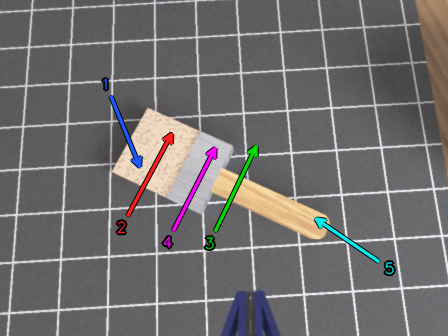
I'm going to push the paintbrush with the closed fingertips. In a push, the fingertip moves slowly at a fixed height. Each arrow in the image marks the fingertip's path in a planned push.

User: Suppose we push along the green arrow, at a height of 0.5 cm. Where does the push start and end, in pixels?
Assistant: From (215, 230) to (255, 146)

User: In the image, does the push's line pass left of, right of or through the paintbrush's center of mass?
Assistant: Right of it

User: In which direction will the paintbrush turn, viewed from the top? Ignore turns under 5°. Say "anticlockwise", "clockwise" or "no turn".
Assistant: anticlockwise
